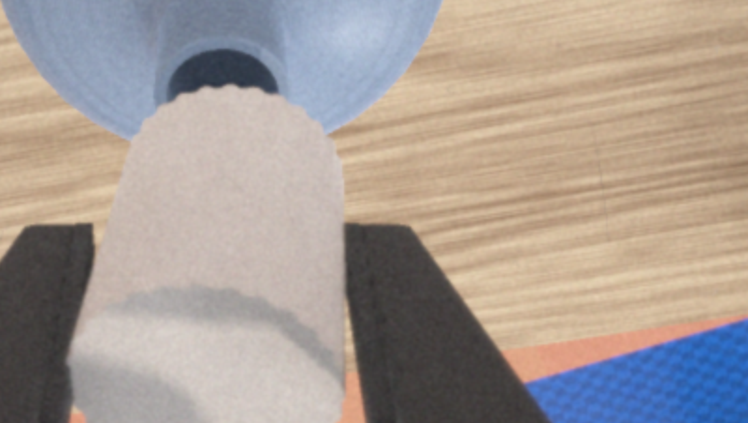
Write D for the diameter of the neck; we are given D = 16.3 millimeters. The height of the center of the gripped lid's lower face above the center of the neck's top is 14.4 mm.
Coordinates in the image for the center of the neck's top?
[222, 98]

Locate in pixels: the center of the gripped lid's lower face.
[233, 179]

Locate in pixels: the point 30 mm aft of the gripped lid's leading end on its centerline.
[204, 389]

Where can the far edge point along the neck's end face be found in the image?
[223, 154]

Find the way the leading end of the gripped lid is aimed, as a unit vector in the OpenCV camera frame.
[0.09, -0.57, 0.82]

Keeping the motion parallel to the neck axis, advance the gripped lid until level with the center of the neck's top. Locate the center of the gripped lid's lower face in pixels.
[232, 106]

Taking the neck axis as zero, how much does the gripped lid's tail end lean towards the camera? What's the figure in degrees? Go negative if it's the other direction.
1.4

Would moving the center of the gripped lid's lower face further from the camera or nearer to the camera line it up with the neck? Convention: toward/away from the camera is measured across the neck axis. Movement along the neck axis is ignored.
Nearer

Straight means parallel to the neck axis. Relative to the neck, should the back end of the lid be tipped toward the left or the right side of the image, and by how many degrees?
Toward the right side, 5.4 degrees

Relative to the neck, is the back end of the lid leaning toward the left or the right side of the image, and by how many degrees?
Toward the left side, 5.4 degrees
